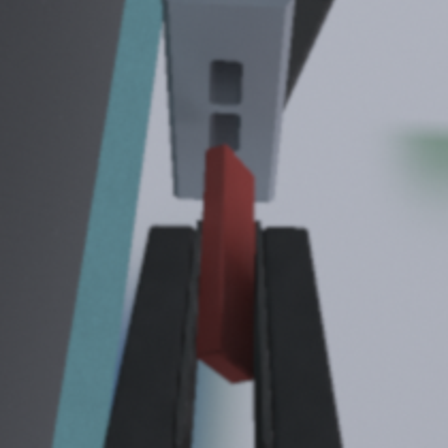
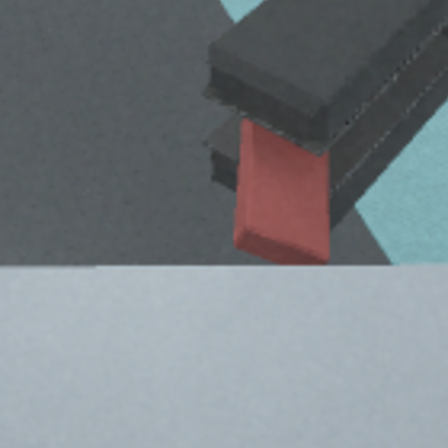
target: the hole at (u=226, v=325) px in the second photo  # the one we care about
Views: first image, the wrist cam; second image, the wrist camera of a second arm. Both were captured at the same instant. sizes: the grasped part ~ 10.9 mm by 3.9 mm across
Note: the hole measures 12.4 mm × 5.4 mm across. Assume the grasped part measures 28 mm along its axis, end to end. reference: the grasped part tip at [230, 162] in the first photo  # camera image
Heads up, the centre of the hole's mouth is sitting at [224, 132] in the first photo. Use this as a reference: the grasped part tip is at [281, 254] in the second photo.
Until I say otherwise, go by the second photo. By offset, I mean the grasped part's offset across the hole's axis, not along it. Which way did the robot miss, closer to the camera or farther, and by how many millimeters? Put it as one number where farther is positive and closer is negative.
-1.6 mm

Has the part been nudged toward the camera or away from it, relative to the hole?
Toward it

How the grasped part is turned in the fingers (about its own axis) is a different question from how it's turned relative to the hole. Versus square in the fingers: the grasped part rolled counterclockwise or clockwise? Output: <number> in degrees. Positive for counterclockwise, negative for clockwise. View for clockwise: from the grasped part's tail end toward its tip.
27

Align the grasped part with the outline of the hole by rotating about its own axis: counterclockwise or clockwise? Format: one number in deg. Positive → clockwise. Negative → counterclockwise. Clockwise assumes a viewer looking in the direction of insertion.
27

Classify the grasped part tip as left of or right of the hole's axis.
Right

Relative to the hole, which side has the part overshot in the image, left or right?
Right

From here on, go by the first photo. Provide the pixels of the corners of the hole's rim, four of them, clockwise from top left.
[208, 112], [241, 113], [239, 152], [208, 151]

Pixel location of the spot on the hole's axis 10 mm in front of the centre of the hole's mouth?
[220, 191]

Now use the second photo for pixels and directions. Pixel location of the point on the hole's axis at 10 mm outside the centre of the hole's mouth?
[230, 251]

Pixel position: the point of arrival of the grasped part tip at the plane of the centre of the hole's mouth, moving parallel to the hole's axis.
[281, 315]

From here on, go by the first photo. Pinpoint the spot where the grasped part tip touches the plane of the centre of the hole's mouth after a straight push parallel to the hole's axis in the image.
[233, 114]
